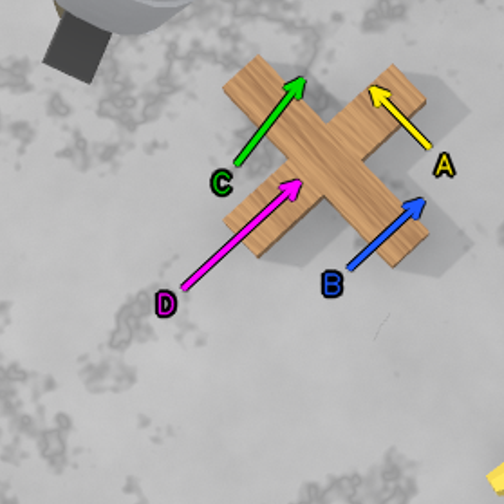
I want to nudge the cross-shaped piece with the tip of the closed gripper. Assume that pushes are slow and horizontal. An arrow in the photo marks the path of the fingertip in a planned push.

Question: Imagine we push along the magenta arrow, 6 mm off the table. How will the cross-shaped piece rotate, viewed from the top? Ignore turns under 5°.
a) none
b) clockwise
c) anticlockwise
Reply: a
